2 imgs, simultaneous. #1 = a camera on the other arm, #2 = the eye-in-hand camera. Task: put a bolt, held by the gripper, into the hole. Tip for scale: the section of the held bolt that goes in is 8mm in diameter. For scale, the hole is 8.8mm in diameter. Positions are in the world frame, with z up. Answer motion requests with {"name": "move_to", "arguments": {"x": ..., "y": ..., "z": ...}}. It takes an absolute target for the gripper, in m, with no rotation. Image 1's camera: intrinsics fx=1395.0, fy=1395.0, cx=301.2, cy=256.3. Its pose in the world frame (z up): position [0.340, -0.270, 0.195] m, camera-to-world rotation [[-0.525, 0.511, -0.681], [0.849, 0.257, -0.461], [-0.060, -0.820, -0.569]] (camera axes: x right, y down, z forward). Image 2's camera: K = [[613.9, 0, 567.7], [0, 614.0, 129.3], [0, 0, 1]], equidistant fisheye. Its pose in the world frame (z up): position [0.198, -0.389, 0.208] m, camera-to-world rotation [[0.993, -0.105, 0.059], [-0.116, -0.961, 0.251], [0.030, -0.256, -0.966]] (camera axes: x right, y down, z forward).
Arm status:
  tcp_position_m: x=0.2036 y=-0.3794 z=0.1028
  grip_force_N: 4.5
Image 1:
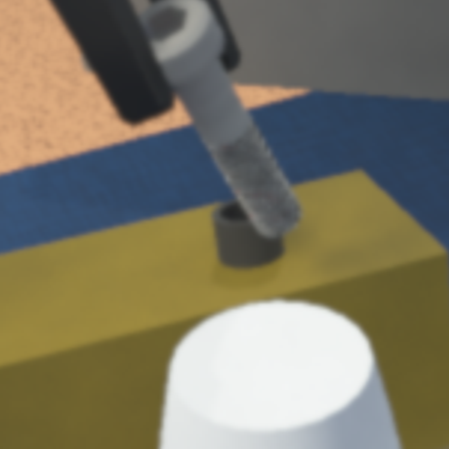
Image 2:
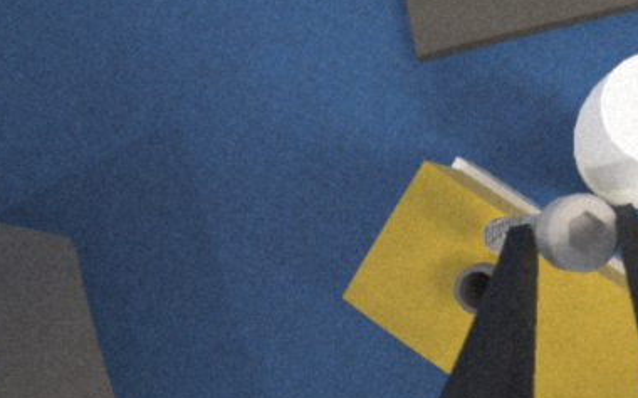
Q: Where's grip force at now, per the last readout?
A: 4.5 N
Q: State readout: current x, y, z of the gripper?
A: x=0.2036 y=-0.3794 z=0.1028
